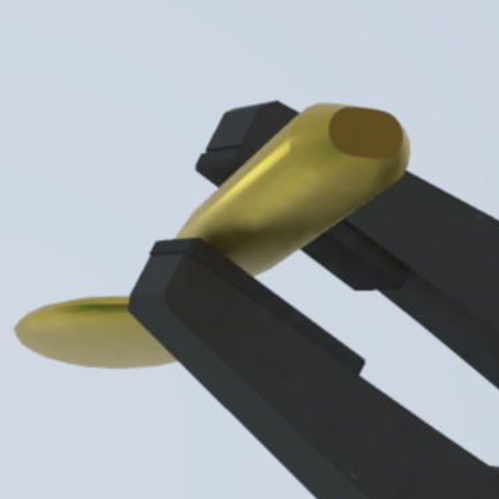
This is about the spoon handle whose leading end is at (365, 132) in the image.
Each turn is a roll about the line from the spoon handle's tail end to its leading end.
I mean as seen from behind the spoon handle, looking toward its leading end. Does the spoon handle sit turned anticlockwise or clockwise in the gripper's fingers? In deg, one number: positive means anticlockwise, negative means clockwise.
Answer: -22

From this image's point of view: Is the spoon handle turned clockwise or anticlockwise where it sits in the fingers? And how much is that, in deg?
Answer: anticlockwise, 22°
